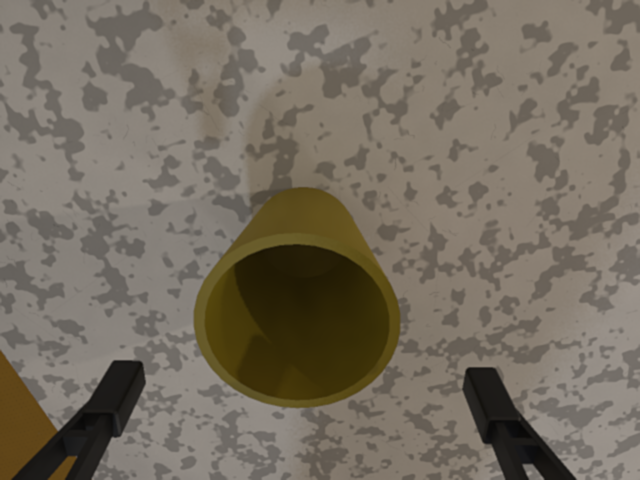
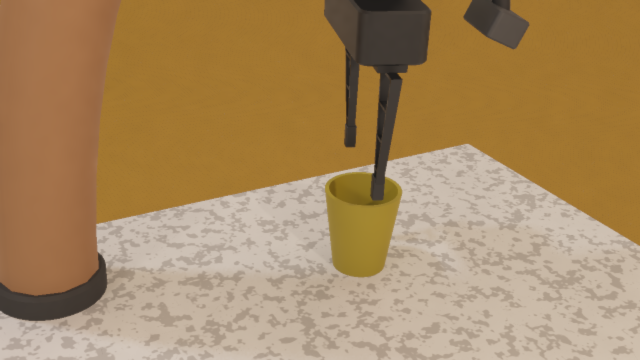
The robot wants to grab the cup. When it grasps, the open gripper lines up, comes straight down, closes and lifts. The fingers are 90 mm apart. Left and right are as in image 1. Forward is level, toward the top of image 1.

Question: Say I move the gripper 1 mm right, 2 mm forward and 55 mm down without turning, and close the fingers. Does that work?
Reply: Yes
